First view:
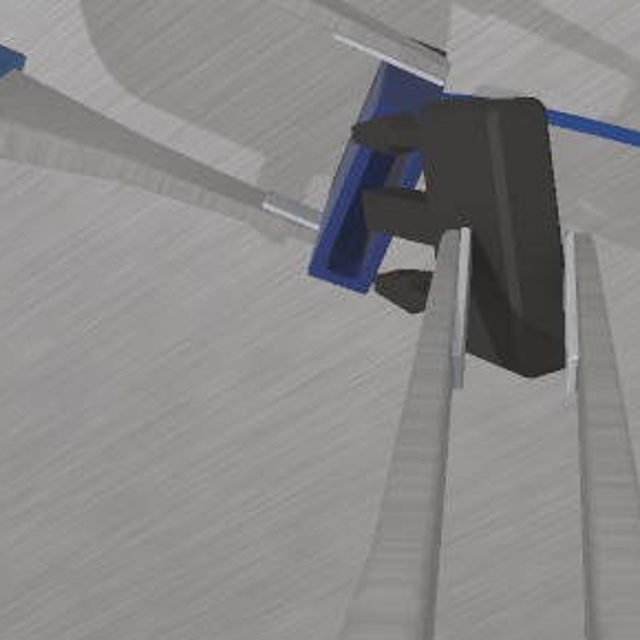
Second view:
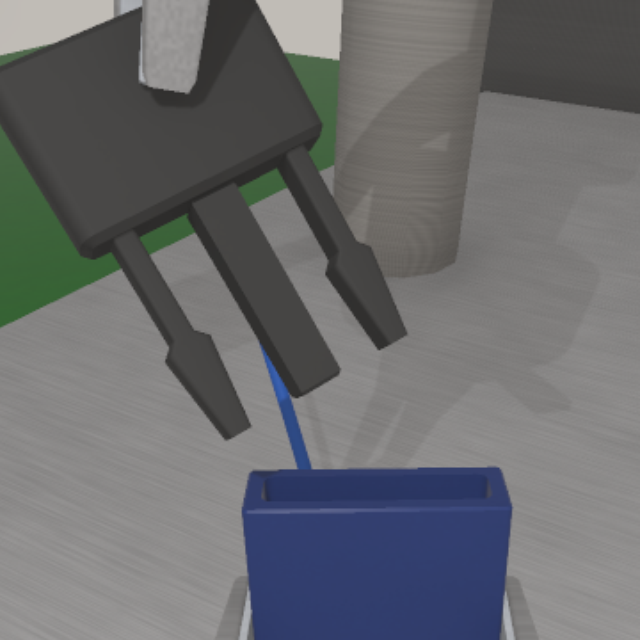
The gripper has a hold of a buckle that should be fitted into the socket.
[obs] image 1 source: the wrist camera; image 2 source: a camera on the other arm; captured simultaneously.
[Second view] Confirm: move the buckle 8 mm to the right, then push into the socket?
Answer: Not yet. Tilt the buckle's rear end 29 deg to the right and 21 deg toward the viewer, pivoting on its tip. Roll it 26 deg clockwise, as seen from its rear end. Then make that move, and slide it straight in.

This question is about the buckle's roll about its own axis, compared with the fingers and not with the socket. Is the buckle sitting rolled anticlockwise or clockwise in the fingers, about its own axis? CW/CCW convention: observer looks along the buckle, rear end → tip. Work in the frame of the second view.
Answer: anticlockwise

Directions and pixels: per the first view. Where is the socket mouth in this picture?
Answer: (372, 203)

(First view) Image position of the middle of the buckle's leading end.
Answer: (378, 207)

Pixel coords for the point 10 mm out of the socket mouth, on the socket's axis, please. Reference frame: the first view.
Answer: (366, 229)

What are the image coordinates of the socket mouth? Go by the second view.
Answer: (376, 487)

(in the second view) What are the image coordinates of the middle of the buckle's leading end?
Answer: (317, 386)

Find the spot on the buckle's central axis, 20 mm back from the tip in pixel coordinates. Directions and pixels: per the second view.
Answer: (239, 250)

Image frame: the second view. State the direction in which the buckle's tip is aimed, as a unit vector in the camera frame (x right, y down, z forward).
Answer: [0.49, 0.85, 0.18]

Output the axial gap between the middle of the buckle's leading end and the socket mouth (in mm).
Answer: 16 mm

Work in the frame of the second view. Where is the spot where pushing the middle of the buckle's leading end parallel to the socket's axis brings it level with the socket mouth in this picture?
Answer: (322, 489)

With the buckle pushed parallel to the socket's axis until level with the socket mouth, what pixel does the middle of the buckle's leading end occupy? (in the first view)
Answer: (385, 166)

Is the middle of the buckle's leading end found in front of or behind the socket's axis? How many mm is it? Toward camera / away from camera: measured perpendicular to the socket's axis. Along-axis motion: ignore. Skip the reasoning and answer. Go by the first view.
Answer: in front, 8 mm

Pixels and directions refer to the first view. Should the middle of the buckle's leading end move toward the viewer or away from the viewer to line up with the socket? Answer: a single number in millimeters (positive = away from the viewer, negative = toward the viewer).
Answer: +8
